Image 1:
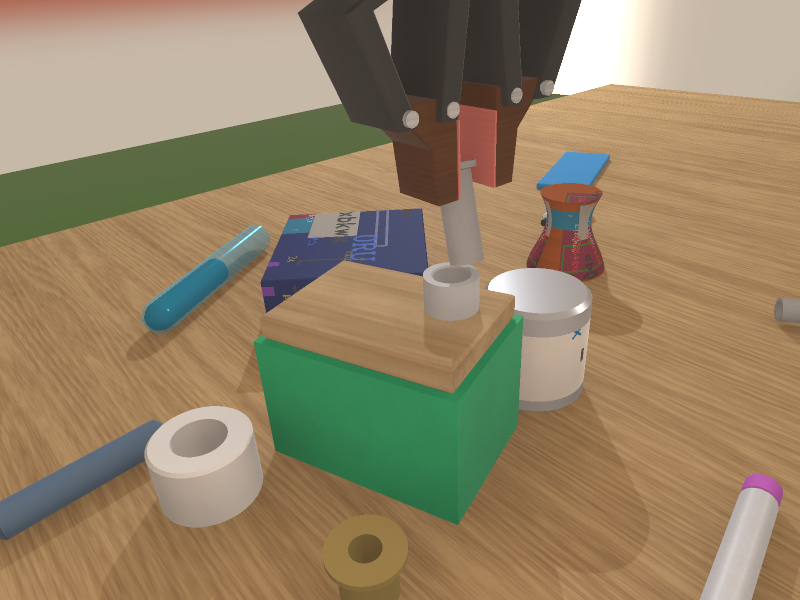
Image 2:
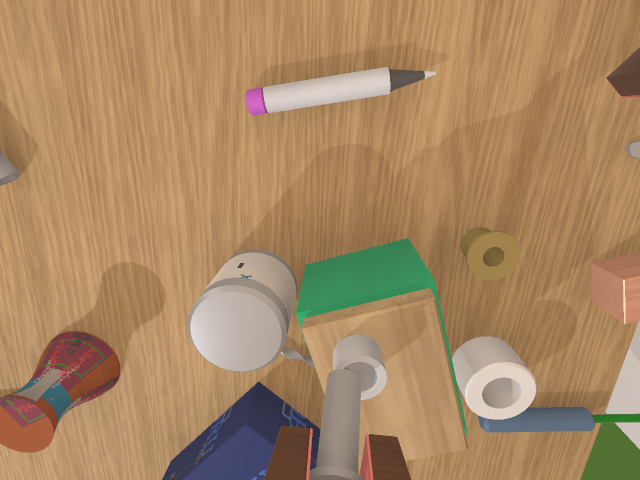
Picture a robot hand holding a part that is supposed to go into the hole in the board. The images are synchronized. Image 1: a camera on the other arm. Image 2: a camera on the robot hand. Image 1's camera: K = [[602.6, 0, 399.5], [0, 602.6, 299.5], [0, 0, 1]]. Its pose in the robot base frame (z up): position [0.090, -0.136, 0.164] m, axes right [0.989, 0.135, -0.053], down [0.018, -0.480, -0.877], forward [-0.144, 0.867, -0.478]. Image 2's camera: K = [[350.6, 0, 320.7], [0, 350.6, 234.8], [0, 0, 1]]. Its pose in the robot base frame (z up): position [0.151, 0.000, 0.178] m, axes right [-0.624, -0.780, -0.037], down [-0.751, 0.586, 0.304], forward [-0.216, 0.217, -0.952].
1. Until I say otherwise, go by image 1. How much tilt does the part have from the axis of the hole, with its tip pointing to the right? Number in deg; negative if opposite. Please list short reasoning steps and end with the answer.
Tip at [466, 261]
20 mm back along its center line: [457, 202]
If it were straight, that would be at [466, 205]
The difference has a component of 9.2 px to the left
At about 3.08 px/mm, that's 9.2 / 3.08 = 3.0 mm
Its tail end leans asin(3.0 / 20) = 9° that way, so its tip points to the right
Answer: 9
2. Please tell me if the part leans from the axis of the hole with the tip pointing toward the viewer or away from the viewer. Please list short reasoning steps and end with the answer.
If it were straight, the part would be seen about 65° from end-on
It's seen about 80° from end-on
Its tail end leans 80 - 65 = 15° away from the viewer, so its tip points toward the viewer
Answer: toward
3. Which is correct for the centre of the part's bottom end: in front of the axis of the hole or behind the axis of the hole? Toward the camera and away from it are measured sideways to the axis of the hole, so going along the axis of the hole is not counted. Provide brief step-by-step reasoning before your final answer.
Image 1: tip at [466, 261], hole at [451, 274]
Image 2: tip at [344, 379], hole at [359, 378]
Let g be the gap along the axis, d the offset away from image 1's camera, and s the offset to the right in image 1
s ≈ 5.4 mm
In image 1 it looks 4.2 mm out along the axis: 0.9 g + 0.44 d - 0.01 s = 4.2
In image 2 it looks -5.4 mm across the axis (right is positive): -0.82 d - 0.58 s = -5.4
Solving: g = 3.4 mm, d = 2.8 mm
Answer: behind
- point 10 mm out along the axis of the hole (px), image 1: [450, 246]
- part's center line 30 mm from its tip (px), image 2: [336, 477]
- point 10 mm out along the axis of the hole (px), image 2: [361, 399]
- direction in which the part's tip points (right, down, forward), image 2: [0.13, -0.56, 0.82]
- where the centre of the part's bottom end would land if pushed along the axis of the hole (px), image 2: [343, 372]
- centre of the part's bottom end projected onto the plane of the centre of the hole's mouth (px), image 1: [466, 270]
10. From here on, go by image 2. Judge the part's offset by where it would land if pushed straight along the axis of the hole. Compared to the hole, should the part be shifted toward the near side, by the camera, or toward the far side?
Toward the far side, 2.6 mm.
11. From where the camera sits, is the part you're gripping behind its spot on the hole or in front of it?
In front
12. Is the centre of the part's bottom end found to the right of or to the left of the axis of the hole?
left
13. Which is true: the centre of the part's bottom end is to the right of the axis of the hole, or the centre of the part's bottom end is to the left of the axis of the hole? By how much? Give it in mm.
left, 5.5 mm
